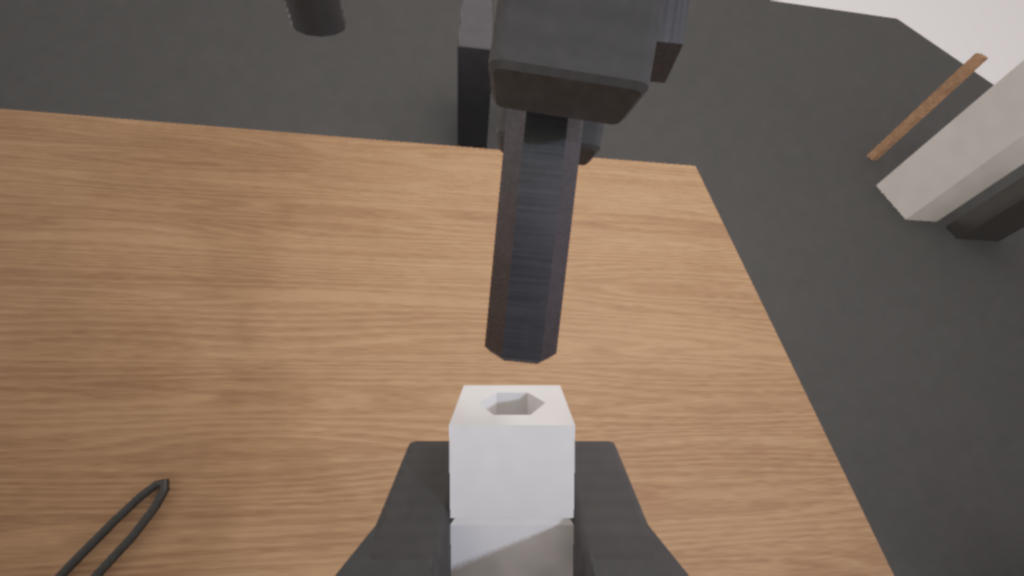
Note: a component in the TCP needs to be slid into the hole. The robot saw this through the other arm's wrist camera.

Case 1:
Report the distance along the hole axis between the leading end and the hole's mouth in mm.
8 mm
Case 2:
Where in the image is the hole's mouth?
[511, 402]
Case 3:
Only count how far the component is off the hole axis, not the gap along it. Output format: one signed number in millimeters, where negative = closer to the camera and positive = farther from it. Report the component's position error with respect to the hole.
-5
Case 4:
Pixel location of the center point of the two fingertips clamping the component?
[552, 130]
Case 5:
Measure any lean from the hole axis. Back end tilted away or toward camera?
toward
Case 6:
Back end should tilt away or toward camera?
away
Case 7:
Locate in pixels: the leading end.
[520, 354]
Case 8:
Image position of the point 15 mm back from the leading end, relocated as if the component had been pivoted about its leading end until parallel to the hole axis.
[520, 234]
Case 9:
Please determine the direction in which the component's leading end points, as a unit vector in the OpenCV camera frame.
[-0.10, 0.99, 0.11]
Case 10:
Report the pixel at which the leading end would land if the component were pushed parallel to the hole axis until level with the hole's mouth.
[520, 417]
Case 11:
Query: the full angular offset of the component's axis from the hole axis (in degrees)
6 degrees
